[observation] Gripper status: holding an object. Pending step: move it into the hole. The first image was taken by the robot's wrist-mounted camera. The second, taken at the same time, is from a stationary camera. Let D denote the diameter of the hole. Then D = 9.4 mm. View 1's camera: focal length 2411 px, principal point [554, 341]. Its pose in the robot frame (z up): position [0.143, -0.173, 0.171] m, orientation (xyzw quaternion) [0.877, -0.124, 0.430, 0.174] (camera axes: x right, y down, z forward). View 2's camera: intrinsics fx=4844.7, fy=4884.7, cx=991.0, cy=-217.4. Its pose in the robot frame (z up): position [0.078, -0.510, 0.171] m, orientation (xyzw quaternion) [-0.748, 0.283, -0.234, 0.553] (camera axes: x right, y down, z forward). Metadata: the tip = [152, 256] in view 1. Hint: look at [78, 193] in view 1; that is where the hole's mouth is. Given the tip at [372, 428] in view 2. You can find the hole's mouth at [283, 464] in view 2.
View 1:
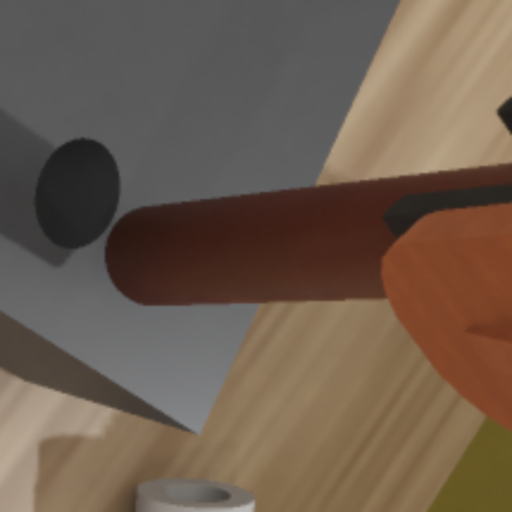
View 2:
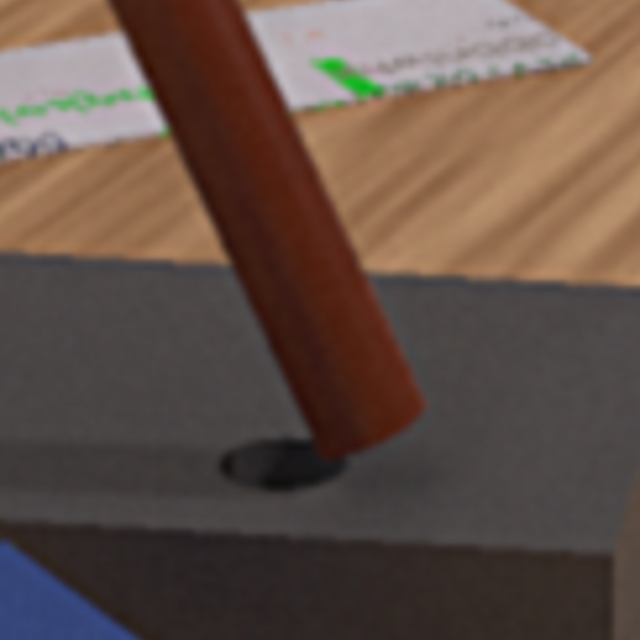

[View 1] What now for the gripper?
Swing the object's rear end 8° down in the image and 23° away from the camera, pivoting on its tip. Shift the object 3.6 mm up in the image and 6.1 mm towards the camera. Then guide it straight in.
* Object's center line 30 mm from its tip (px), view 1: [314, 243]
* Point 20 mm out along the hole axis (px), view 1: [254, 235]
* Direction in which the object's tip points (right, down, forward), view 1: [-0.54, 0.00, 0.84]
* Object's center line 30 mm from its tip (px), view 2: [199, 57]
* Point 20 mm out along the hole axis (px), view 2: [282, 204]
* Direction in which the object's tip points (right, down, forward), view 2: [0.38, 0.90, 0.22]
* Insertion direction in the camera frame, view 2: [-0.04, 0.96, 0.28]
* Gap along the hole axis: 3.9 mm
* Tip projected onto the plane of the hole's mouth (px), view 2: [372, 479]
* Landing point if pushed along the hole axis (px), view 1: [119, 247]
